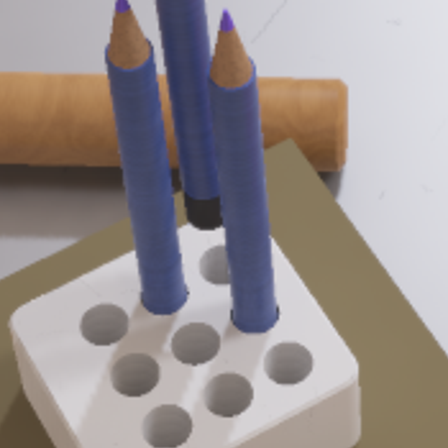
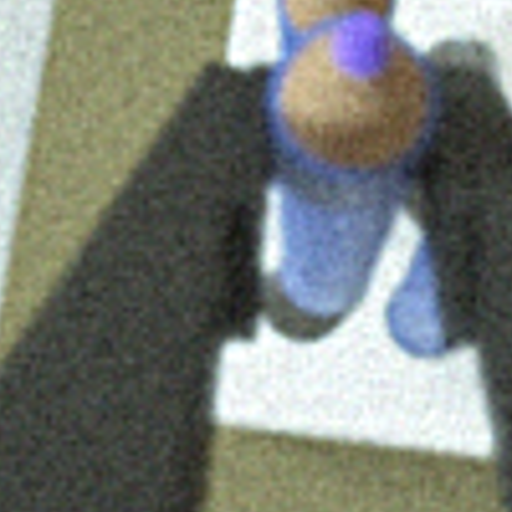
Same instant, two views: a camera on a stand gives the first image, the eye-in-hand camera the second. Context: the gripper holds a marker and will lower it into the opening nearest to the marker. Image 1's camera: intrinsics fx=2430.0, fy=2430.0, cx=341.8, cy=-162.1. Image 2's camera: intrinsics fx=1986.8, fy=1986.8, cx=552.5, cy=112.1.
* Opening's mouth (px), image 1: (222, 264)
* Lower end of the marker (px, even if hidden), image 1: (208, 214)
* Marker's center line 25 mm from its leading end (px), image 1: (200, 153)
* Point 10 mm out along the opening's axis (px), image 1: (220, 242)
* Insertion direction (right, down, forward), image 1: [0.03, 0.69, 0.72]
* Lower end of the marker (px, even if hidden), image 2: (325, 278)
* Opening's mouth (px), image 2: (305, 299)
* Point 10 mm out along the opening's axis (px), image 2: (305, 291)
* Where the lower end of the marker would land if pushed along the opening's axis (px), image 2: (323, 299)
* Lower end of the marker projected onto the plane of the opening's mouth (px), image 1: (215, 269)

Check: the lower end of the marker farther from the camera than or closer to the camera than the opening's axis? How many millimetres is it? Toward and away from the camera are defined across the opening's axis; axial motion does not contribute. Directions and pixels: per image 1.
1.2 mm closer

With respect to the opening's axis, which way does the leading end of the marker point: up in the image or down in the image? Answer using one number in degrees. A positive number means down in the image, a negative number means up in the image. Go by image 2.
-1

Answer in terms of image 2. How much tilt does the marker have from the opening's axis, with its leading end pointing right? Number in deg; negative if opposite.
0
